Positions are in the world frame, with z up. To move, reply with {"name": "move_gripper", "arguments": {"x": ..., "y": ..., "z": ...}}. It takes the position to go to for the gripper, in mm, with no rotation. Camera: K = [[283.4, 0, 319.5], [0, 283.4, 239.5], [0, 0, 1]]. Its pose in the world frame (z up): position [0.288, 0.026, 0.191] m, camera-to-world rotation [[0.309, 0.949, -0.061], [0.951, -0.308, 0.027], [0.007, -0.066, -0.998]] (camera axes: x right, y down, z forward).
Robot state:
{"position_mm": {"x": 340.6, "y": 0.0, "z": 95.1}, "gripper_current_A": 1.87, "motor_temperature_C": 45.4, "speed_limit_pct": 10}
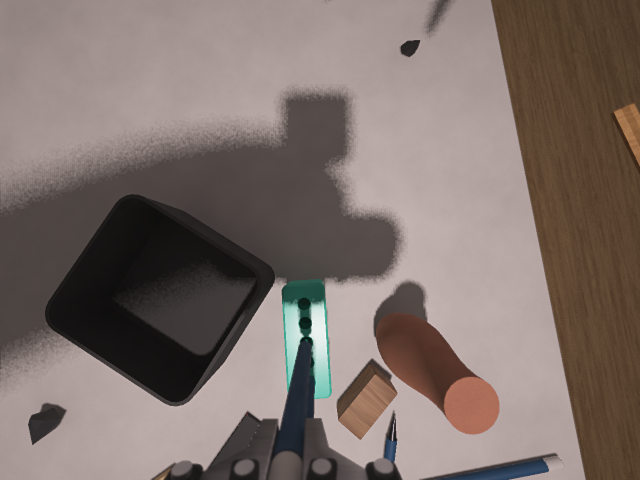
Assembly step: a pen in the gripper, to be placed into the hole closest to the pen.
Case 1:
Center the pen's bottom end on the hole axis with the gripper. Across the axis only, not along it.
{"name": "move_gripper", "arguments": {"x": 343.8, "y": -1.1, "z": 95.1}}
